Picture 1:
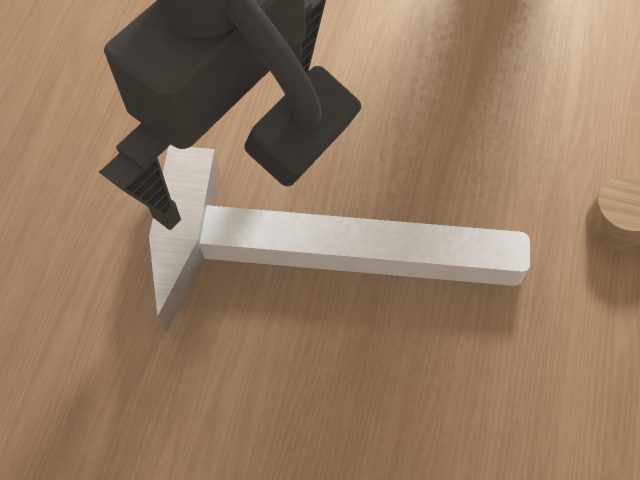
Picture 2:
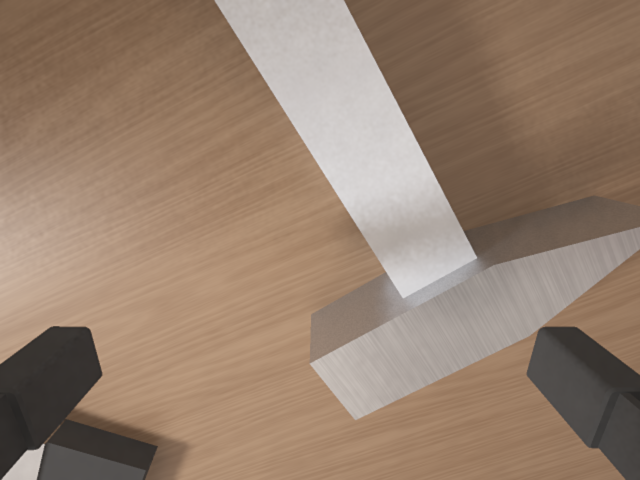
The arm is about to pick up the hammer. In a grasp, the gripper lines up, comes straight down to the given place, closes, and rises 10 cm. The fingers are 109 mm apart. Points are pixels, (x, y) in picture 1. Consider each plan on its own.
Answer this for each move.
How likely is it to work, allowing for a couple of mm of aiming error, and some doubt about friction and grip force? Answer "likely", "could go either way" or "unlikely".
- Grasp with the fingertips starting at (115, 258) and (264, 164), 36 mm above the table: unlikely
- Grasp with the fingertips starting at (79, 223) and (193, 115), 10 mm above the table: unlikely
